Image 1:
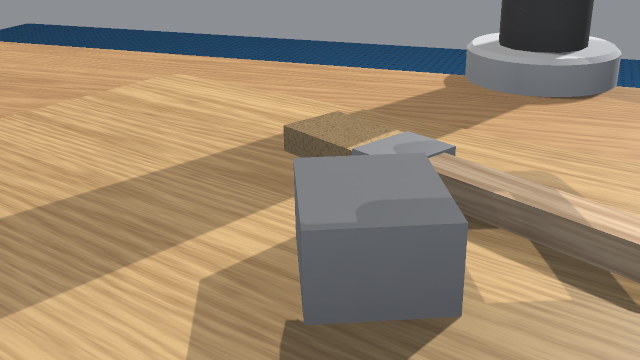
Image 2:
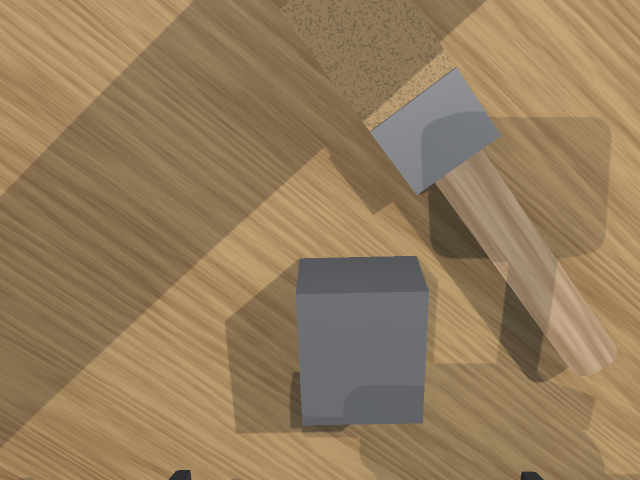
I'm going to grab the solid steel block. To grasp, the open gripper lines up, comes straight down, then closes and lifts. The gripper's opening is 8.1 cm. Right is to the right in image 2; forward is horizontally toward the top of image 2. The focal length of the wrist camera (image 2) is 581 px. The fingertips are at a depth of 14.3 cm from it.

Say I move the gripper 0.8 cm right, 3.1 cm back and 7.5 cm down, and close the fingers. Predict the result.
It's held firmly, and lifts cleanly.

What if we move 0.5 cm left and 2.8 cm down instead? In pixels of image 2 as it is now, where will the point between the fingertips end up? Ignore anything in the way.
(332, 403)
